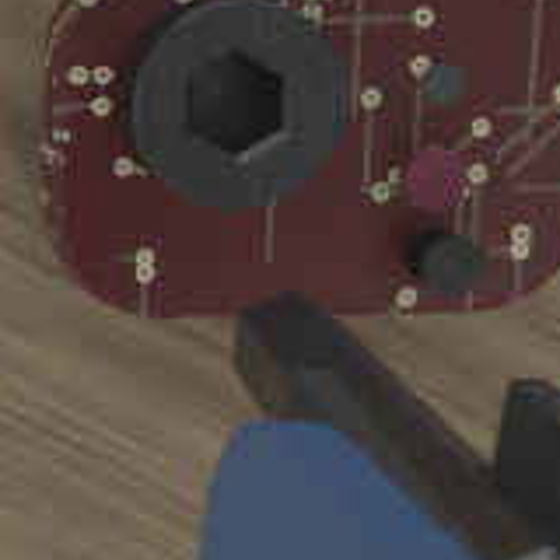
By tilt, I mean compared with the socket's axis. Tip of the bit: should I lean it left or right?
Left.

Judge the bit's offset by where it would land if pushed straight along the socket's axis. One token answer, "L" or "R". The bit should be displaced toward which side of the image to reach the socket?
R

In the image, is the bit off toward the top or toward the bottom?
Bottom

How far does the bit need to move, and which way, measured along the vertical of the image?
17.0 mm toward the top

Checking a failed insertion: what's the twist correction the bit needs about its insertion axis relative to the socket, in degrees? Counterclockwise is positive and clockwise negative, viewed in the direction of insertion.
4°
